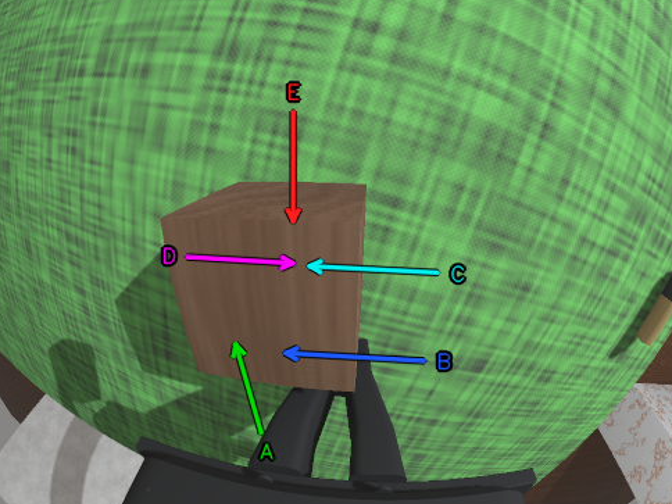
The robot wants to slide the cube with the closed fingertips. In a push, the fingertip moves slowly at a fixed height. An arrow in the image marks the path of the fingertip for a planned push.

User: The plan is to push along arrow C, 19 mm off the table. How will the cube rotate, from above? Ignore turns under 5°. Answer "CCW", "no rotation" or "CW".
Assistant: no rotation
